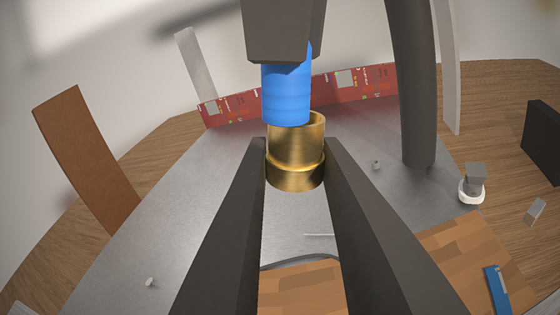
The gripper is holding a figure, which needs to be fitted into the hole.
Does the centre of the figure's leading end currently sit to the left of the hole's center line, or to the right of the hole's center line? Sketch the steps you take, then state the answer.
Leading end at (285, 119), hole at (296, 117)
Gap along the axis ≈ 0.2 mm
Pushed straight in, it lands at (285, 119)
Its miss has a component of 10.8 px to the left
Scale that way ≈ 2.63 px/mm
Offset = 10.8 / 2.63 = 4.1 mm
=> left
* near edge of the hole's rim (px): (296, 125)
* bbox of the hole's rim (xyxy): [271, 109, 321, 125]
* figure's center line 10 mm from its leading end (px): (285, 93)
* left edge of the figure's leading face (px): (263, 118)
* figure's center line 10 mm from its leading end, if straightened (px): (285, 93)
